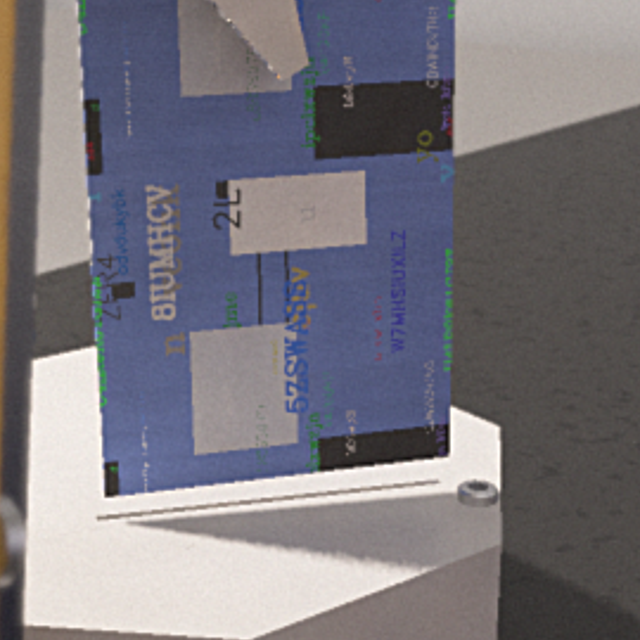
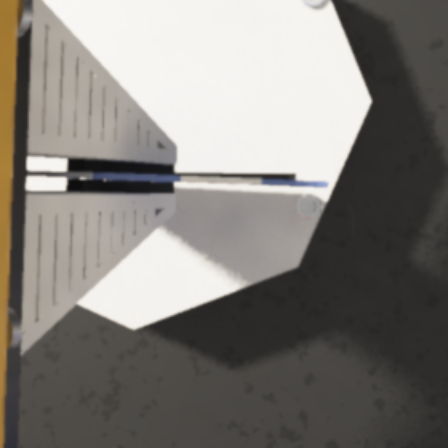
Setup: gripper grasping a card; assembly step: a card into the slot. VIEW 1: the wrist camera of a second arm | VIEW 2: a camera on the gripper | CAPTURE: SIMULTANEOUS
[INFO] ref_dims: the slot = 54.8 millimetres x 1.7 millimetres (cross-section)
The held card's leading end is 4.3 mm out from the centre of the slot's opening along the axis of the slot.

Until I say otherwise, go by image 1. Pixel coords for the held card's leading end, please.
(281, 476)

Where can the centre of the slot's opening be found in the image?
(274, 499)

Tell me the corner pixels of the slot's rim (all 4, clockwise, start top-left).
(100, 515), (435, 479), (438, 483), (101, 520)

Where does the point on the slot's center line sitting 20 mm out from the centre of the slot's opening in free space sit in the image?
(275, 377)

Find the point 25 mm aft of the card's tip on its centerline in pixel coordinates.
(278, 320)

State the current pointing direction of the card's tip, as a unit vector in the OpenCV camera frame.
[0.01, 0.96, 0.28]

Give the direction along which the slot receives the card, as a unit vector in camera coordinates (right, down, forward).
[-0.01, 0.96, 0.28]

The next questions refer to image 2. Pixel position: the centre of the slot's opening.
(189, 175)

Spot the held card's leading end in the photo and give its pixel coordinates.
(190, 181)

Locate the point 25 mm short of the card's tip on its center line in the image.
(179, 180)

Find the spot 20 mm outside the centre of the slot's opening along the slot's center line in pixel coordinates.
(183, 174)

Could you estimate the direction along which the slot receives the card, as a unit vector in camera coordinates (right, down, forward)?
[0.11, -0.02, 0.99]

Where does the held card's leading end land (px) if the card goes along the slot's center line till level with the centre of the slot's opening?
(192, 181)

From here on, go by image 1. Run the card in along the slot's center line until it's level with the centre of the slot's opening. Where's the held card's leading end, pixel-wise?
(281, 502)

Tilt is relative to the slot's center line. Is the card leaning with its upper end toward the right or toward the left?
Its upper end is leaning toward the left.

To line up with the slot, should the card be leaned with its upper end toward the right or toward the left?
Its upper end should be leaned toward the right.

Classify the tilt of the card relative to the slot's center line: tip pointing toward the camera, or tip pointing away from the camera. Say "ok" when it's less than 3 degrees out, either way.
ok

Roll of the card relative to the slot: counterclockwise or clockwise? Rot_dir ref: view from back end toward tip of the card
Clockwise

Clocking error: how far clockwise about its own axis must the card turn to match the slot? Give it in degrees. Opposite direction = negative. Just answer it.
-1.5

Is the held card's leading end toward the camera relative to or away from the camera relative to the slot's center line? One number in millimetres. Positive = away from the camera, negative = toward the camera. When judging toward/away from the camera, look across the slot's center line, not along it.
-1.3

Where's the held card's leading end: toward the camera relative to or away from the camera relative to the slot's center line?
Toward
